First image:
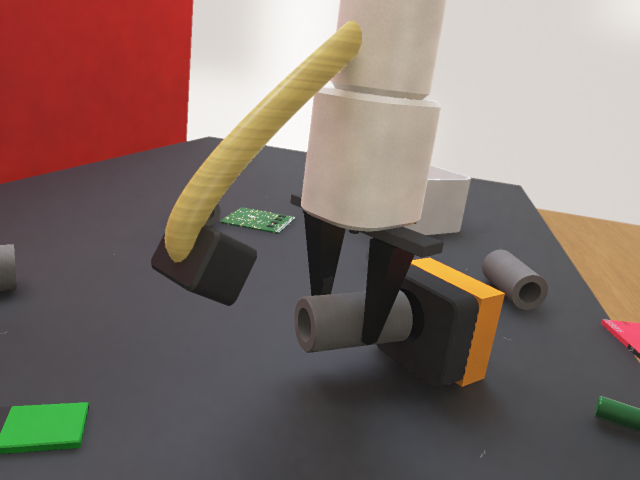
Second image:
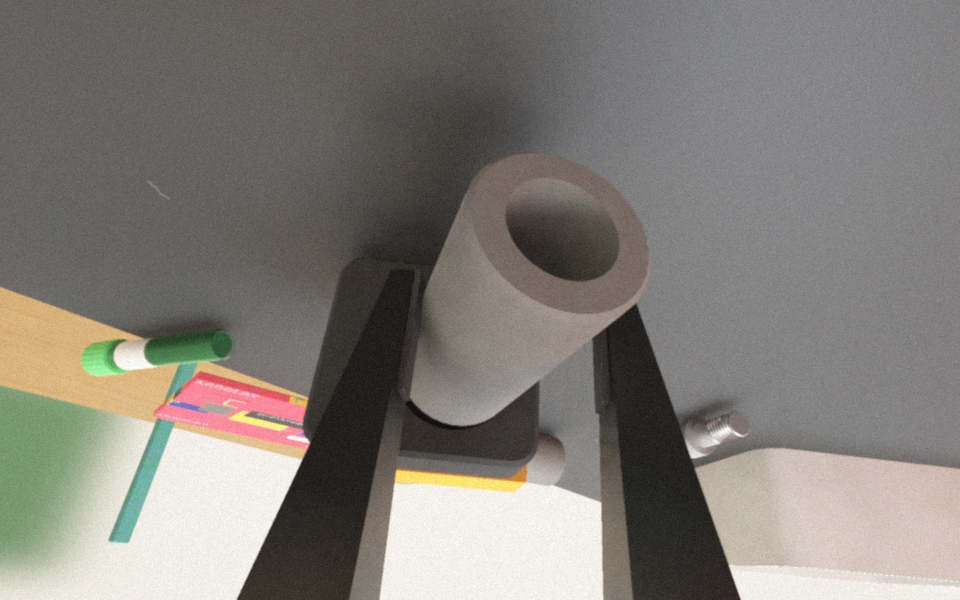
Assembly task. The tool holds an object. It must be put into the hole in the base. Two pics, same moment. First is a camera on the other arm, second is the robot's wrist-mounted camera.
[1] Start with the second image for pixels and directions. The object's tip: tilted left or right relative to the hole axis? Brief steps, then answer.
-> Tip at (459, 365)
50 mm back along its center line: (538, 260)
If it were straight, that would be at (479, 252)
The difference has a component of 59.7 px right
At about 6.19 px/mm, that's 59.7 / 6.19 = 9.6 mm
Its rear end leans asin(9.6 / 50) = 11° that way, so its tip points left
=> Left
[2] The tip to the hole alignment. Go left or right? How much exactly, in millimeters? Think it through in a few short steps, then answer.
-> Tip at (459, 365), hole at (456, 369)
Gap along the axis ≈ 5.3 mm
Pushed straight in, it lands at (457, 372)
Its miss has a component of 2.4 px right
Scale that way ≈ 3.84 px/mm
Offset = 2.4 / 3.84 = 0.6 mm
=> Left, 0.6 mm
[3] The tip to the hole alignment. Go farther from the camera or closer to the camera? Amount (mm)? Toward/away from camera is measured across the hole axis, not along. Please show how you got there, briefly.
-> The second image: tip at (459, 365), hole at (456, 369)
The first image: tip at (397, 314), hole at (404, 315)
Let g be the gap along the axis, d the offset away from the second image's camera, and s the offset to the right in the second image
s ≈ 0.6 mm
In the second image it looks 1.1 mm out along the axis: 0.36 g + 0.93 d - 0.01 s = 1.1
In the first image it looks 3.9 mm out along the axis: 0.73 g + 0.42 d + 0.53 s = 3.9
Solving: g = 5.4 mm, d = -0.9 mm
=> Farther, 0.9 mm
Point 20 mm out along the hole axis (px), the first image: (379, 321)
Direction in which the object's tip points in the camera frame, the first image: [0.91, -0.02, 0.42]
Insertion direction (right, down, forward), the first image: [0.81, -0.08, 0.58]
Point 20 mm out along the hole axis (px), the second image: (461, 337)
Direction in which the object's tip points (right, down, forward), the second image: [-0.29, 0.45, 0.84]
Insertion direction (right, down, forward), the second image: [-0.10, 0.48, 0.87]
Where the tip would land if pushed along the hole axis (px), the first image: (404, 313)
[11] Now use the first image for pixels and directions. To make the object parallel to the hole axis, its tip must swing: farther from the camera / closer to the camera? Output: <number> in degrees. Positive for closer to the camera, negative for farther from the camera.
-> -9
